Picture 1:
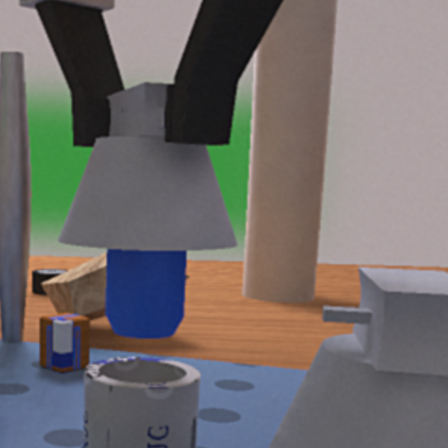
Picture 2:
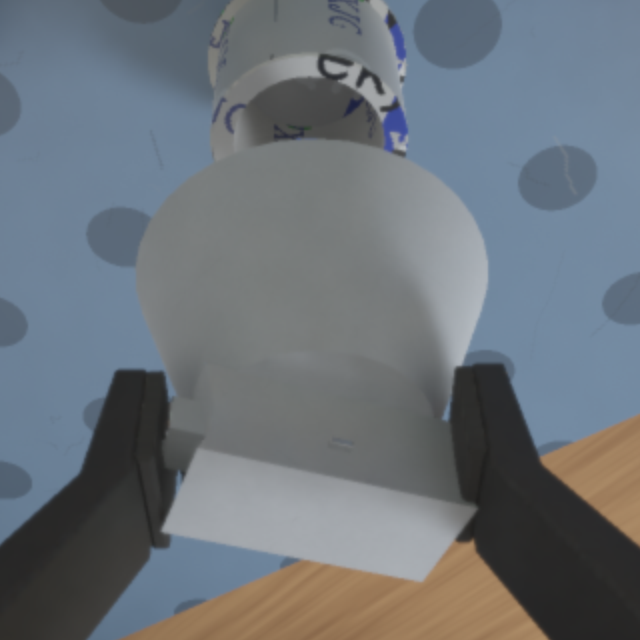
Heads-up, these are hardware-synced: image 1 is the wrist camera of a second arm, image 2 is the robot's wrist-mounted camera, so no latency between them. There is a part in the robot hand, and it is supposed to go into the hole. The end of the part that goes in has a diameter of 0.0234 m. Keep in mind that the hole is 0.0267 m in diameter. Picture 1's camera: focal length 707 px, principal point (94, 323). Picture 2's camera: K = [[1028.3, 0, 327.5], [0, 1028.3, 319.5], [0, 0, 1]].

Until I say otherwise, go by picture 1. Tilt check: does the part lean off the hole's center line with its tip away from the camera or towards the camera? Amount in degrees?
0°
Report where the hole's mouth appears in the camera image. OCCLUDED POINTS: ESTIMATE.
(142, 371)
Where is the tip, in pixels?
(144, 332)
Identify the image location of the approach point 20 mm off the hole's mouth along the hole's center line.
(144, 305)
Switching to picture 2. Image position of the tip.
(309, 184)
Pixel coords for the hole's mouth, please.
(309, 144)
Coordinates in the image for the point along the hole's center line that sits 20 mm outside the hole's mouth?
(310, 212)
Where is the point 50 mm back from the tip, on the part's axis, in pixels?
(315, 403)
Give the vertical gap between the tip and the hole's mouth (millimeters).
12.0 mm
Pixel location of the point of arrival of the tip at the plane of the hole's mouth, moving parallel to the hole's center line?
(309, 144)
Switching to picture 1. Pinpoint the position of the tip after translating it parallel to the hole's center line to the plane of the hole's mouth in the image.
(142, 371)
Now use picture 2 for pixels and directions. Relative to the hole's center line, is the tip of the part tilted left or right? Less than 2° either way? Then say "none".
none
